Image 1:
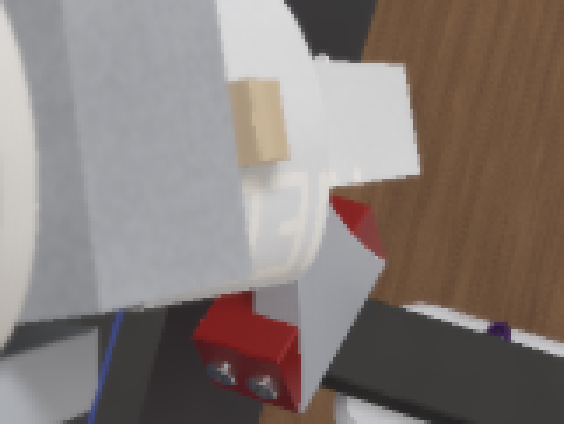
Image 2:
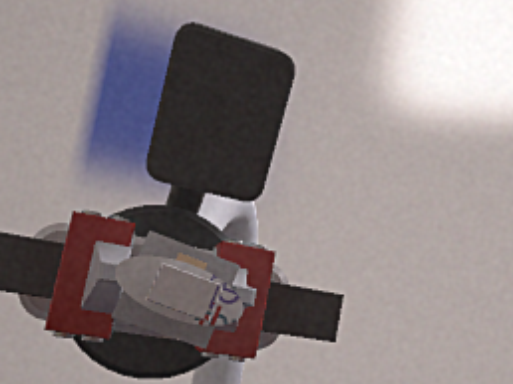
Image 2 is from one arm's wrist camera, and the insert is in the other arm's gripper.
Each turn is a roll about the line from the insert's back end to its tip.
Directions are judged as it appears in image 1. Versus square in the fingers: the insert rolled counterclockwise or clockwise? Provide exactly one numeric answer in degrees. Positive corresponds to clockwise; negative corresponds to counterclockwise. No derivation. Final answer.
-10.7
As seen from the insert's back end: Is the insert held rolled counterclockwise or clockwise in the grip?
counterclockwise
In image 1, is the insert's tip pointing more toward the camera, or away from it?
away
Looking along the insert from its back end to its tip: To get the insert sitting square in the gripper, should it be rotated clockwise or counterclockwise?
clockwise
